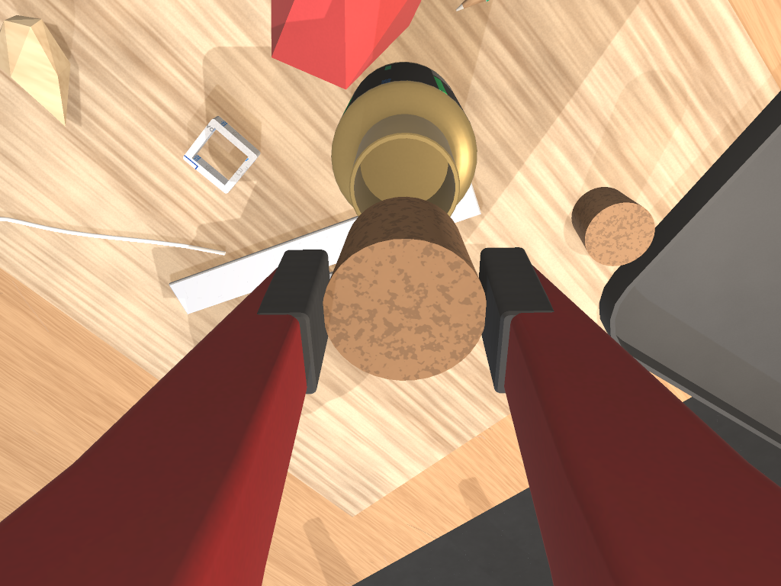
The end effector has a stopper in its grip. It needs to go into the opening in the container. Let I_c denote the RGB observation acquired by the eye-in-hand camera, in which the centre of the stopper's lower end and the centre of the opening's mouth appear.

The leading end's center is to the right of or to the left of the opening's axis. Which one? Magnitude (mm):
Left, 0.3 mm
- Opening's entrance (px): (404, 189)
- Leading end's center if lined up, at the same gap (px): (405, 241)
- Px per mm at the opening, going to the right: 3.4

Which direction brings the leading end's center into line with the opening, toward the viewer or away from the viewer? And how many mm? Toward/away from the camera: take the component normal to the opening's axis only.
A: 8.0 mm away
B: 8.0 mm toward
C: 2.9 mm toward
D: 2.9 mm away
C

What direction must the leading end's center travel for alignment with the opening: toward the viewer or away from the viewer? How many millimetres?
Toward, 2.9 mm
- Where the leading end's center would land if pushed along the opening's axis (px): (403, 199)
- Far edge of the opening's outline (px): (405, 236)
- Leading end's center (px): (403, 253)
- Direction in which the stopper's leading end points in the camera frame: [0.02, -0.48, 0.88]
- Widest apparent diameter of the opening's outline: 101 px
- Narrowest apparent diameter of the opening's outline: 98 px
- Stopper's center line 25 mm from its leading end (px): (404, 306)
